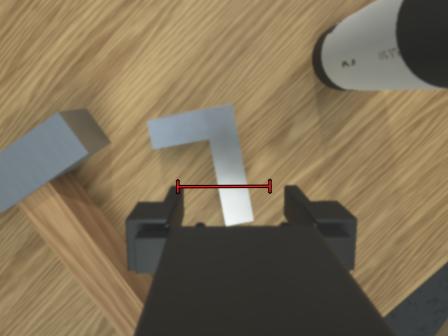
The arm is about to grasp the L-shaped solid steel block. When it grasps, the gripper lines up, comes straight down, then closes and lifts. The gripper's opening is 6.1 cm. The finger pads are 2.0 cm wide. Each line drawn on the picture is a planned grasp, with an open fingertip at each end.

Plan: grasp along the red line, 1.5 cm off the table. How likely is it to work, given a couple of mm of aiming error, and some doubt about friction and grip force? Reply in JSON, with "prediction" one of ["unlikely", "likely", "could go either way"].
{"prediction": "likely"}
